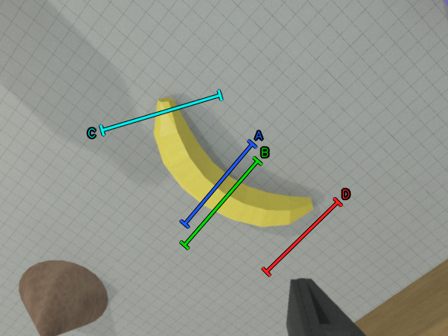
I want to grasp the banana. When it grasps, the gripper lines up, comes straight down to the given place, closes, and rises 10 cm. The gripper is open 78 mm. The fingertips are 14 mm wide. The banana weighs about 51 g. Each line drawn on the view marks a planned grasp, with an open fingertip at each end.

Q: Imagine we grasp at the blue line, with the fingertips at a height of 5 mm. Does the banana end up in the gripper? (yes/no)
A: yes
